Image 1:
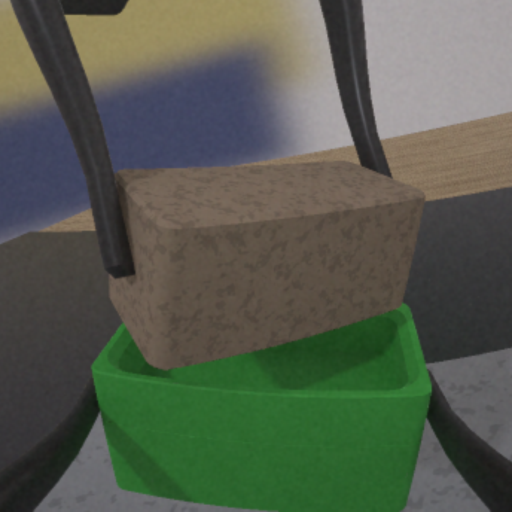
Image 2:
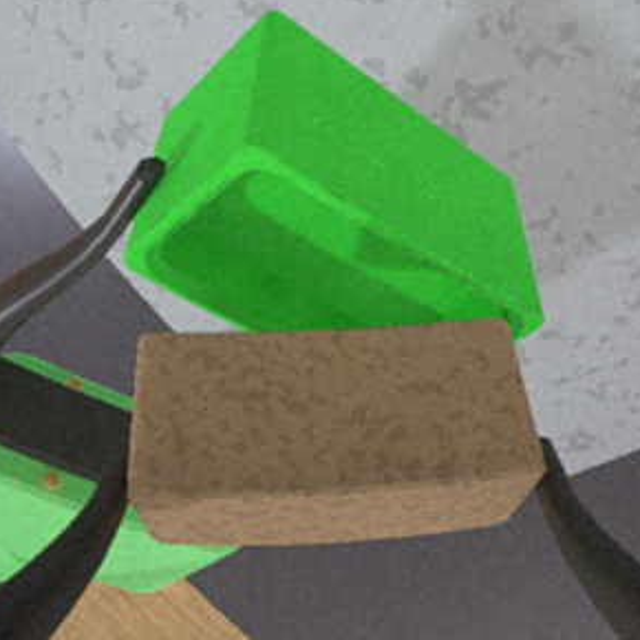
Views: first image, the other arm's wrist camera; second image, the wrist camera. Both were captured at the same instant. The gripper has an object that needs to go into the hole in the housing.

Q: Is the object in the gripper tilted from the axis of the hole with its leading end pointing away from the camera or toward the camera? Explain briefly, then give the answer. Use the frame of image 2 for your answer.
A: If it were straight, the object would be seen about 57° from end-on
It's seen about 62° from end-on
Its tail end leans 62 - 57 = 5° away from the camera, so its leading end points toward the camera
Answer: toward
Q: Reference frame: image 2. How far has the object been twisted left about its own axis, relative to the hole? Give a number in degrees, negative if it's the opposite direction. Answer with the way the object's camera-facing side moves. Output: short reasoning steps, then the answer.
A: Across its leading end, its midline runs from (152, 370) to (489, 355)
Matched to the hole, that would run from (178, 316) to (438, 403)
So it's rolled about 38° left
Answer: 38
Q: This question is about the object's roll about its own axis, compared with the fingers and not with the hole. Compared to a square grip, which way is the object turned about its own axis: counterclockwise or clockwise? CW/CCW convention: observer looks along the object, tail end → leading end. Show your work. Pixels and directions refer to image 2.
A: Across its leading end, its midline runs from (152, 370) to (489, 355)
Square in the fingers, that would run from (153, 374) to (490, 351)
So it's rolled about 3° clockwise
Answer: clockwise
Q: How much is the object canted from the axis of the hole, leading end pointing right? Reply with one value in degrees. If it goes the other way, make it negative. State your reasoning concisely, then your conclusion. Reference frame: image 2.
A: Leading end at (323, 368)
20 mm back along its center line: (333, 477)
If it were straight, that would be at (320, 474)
The difference has a component of 12.8 px right
At about 6.68 px/mm, that's 12.8 / 6.68 = 1.9 mm
Its tail end leans asin(1.9 / 20) = 5° that way, so its leading end points left
Answer: -5
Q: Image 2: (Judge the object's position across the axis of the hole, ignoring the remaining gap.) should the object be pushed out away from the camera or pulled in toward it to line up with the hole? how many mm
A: pulled in toward the camera, 3.5 mm
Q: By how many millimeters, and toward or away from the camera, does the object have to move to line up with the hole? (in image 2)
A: 3.5 mm toward the camera.
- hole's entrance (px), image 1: (265, 340)
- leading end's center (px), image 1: (262, 307)
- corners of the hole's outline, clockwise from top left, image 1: (154, 298), (395, 309), (412, 383), (110, 363)
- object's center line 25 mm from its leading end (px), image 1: (277, 196)
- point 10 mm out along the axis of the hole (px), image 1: (265, 303)
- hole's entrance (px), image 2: (342, 302)
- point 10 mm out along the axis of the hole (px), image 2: (342, 349)
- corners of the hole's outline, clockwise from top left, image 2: (145, 264), (255, 168), (523, 325), (405, 394)
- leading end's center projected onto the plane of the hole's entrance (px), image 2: (324, 314)
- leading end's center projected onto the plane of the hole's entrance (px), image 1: (262, 352)
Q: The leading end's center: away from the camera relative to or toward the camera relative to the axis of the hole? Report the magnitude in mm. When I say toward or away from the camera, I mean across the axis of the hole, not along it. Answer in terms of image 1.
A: toward, 4.7 mm
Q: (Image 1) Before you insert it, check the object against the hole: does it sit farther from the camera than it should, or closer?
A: Closer
